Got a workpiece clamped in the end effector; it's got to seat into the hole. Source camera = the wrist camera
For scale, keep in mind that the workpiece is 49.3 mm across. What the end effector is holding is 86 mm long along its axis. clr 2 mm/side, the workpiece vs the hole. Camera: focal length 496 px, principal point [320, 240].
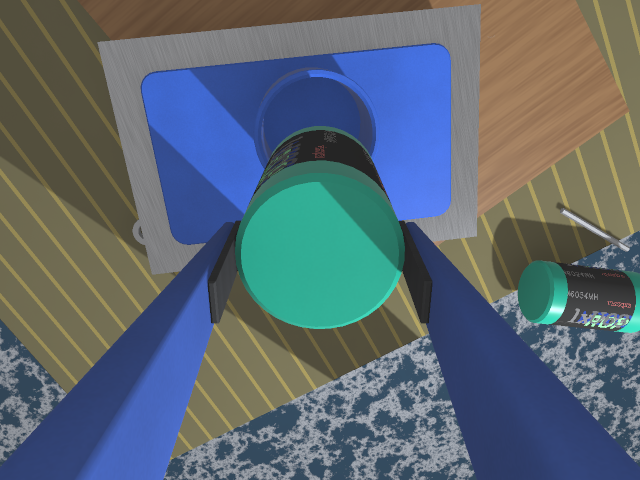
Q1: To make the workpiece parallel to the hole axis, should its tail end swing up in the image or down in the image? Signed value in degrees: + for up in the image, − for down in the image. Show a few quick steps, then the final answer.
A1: Leading end at [320, 181]
50 mm back along its center line: [320, 217]
If it were straight, that would be at [331, 214]
The difference has a component of 3.5 px down in the image
At about 2.7 px/mm, that's 3.5 / 2.7 = 1.3 mm
Its tail end leans asin(1.3 / 50) = 1° that way, so its leading end points up in the image
Answer: 1
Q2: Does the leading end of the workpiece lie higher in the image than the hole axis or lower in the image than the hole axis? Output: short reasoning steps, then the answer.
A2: Leading end at [320, 181], hole at [317, 136]
Gap along the axis ≈ 20.3 mm
Pushed straight in, it lands at [317, 171]
Its miss has a component of 35.1 px down in the image
Scale that way ≈ 2.08 px/mm
Offset = 35.1 / 2.08 = 16.9 mm
Answer: Lower
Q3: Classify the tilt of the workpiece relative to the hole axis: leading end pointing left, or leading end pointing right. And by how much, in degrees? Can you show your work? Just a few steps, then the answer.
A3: Leading end at [320, 181]
50 mm back along its center line: [320, 217]
If it were straight, that would be at [331, 214]
The difference has a component of 11.5 px left
At about 2.82 px/mm, that's 11.5 / 2.82 = 4.1 mm
Its tail end leans asin(4.1 / 50) = 5° that way, so its leading end points right
Answer: Right, 5°
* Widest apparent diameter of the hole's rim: 114 px
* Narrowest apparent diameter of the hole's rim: 111 px
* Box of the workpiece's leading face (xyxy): [270, 130, 370, 228]
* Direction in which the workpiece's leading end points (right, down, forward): [0.00, -0.37, 0.93]
